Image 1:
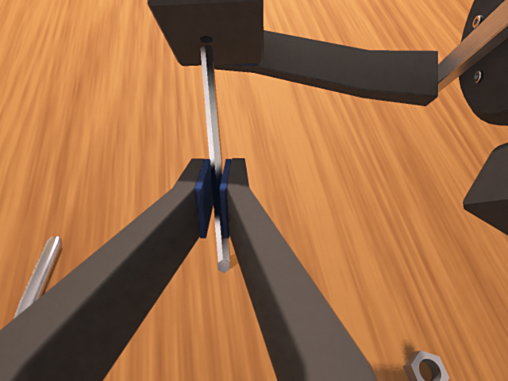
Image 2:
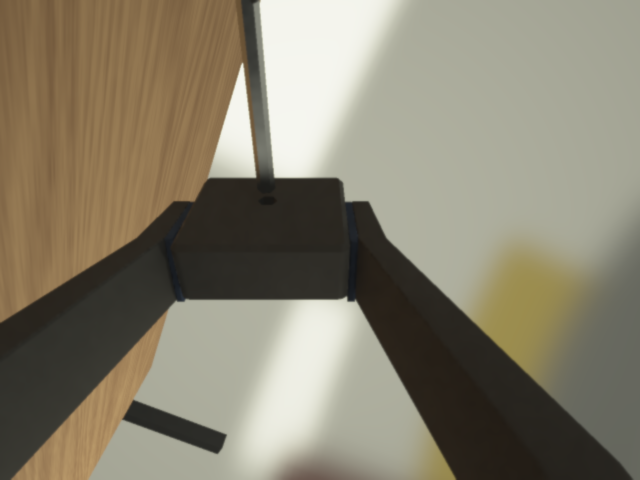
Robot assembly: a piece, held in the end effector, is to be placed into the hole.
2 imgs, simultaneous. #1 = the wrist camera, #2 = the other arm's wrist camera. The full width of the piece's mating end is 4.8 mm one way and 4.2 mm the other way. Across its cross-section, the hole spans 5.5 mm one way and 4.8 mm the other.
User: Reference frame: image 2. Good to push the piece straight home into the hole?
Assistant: Not yet. Swing the piece's rear end 4.1 degrees farther from the camera, pivoting on its leading end. Turn it 6.0 degrees clockwise, as seen from its rear end. Then slide it straight in.
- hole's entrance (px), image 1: [206, 39]
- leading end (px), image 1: [206, 48]
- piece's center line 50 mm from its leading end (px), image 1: [217, 174]
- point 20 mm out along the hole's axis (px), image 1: [206, 88]
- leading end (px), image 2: [266, 189]
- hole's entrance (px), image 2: [267, 200]
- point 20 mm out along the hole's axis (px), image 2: [261, 129]
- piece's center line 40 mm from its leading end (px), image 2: [249, 24]
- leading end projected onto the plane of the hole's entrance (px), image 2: [267, 200]
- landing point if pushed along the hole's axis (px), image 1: [206, 39]
